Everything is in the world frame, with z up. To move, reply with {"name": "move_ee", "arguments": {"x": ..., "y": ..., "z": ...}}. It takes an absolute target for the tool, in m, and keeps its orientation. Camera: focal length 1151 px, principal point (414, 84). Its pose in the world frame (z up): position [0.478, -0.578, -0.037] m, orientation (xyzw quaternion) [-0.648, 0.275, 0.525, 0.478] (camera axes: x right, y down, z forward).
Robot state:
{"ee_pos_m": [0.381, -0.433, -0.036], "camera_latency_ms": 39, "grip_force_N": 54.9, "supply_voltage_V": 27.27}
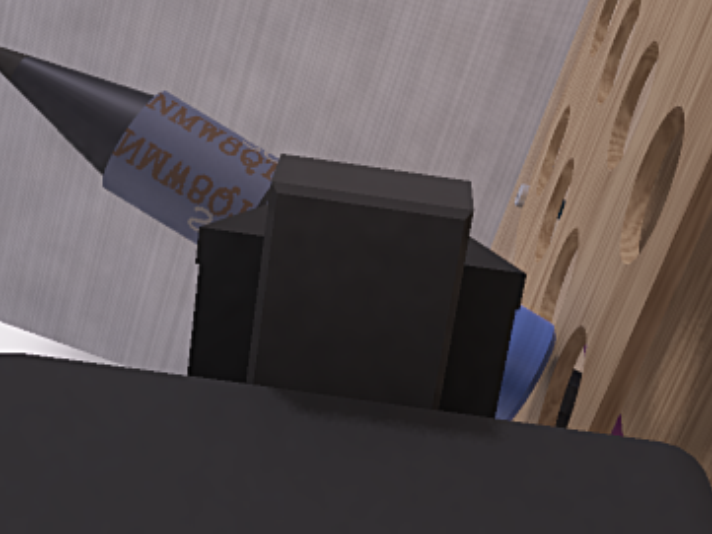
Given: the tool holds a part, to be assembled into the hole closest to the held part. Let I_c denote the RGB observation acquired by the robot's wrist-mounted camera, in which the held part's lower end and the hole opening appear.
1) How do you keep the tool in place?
{"name": "move_ee", "arguments": {"x": 0.381, "y": -0.433, "z": -0.036}}
